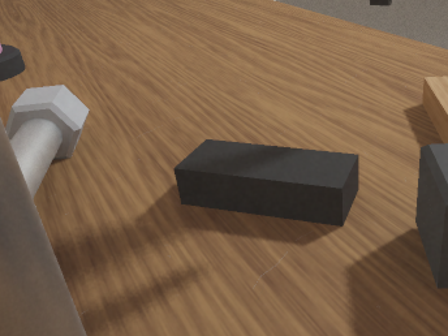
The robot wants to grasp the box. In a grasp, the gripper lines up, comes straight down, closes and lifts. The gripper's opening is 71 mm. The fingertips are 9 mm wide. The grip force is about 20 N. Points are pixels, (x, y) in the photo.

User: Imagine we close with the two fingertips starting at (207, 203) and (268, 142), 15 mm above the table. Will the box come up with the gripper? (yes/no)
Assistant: yes
